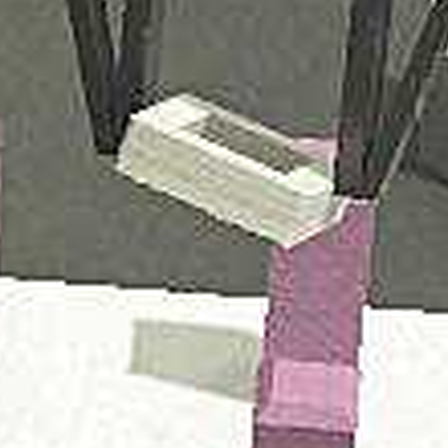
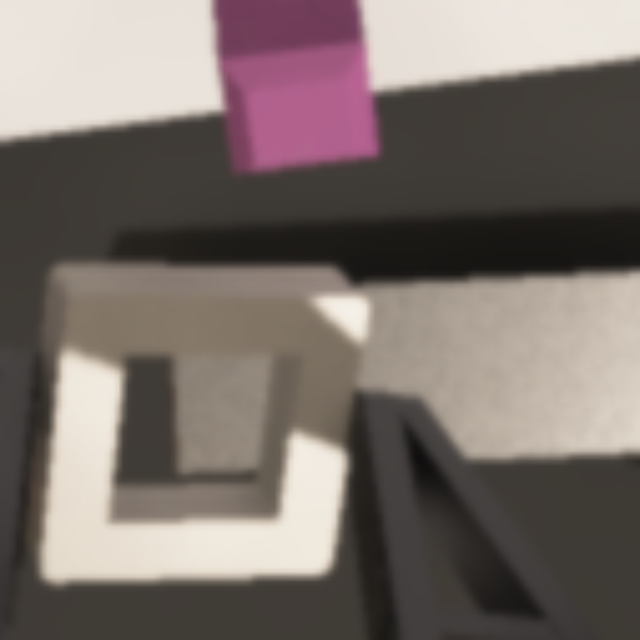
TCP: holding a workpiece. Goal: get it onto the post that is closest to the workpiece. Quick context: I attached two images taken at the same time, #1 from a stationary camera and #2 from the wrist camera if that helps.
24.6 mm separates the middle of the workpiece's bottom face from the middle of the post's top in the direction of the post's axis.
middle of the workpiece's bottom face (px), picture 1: (226, 196)
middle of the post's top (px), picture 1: (308, 383)
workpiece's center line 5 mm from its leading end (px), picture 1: (244, 151)
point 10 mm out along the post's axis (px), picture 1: (316, 305)
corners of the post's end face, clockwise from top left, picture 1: (275, 359), (346, 365), (342, 406), (270, 400)
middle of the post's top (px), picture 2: (300, 124)
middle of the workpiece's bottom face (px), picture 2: (181, 404)
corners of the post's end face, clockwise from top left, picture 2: (243, 91), (346, 78), (354, 155), (255, 168)
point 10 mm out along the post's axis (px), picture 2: (309, 213)
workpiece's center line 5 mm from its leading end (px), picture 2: (200, 434)
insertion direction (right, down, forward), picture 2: [-0.03, -0.72, 0.69]
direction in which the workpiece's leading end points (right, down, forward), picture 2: [-0.26, -0.38, 0.89]
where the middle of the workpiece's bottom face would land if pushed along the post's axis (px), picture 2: (170, 168)
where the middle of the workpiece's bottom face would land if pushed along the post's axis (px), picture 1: (211, 390)
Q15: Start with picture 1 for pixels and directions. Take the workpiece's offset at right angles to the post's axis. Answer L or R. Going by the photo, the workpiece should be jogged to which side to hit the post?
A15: R
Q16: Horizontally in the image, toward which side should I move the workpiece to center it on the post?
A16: The right.
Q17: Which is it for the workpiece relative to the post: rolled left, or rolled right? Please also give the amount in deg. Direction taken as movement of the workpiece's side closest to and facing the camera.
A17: left, 18°
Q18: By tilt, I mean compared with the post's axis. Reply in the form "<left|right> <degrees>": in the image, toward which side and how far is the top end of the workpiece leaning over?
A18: right 16
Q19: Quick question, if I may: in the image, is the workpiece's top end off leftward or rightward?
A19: It is off 16° rightward.
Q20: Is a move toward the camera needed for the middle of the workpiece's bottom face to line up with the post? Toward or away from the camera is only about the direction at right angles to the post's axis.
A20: no
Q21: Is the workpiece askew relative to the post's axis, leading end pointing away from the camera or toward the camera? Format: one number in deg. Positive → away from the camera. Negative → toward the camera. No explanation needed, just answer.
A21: -20
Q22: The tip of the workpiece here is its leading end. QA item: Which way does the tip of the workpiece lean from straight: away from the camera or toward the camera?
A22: The tip leans 20° toward the camera.
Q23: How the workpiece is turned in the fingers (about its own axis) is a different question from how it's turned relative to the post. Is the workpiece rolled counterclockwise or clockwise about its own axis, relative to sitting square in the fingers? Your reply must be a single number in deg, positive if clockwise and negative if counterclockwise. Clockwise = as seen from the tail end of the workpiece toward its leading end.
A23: -1
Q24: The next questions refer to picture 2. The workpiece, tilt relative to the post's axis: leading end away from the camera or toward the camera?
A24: away
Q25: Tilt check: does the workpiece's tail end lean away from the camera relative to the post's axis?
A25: no
